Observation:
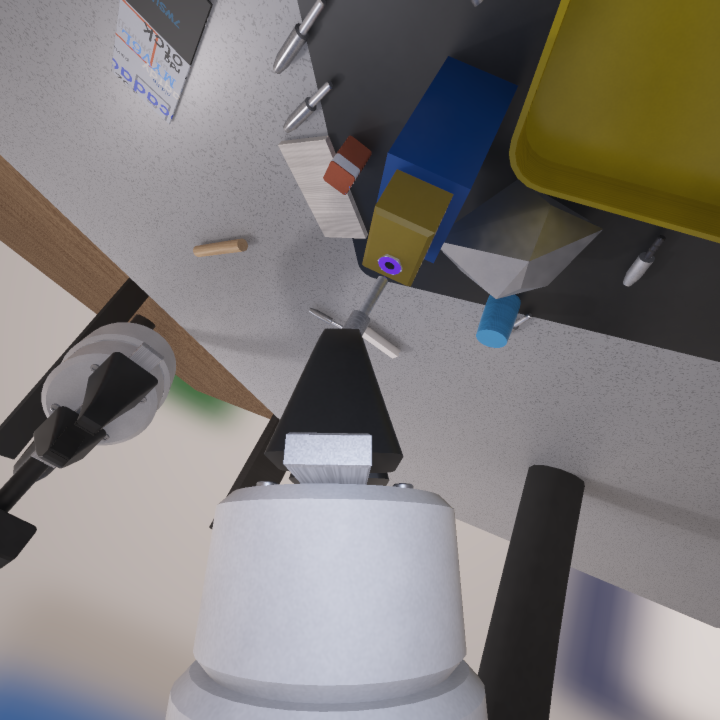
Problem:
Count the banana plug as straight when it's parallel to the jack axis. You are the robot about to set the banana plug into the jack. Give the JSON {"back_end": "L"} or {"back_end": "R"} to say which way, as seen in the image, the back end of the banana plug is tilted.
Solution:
{"back_end": "L"}

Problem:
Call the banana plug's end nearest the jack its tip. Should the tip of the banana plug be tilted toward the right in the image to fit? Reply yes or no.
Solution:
no

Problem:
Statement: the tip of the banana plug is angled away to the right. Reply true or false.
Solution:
true

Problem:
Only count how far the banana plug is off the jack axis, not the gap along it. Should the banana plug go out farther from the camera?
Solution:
Yes

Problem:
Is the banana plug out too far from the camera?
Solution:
No
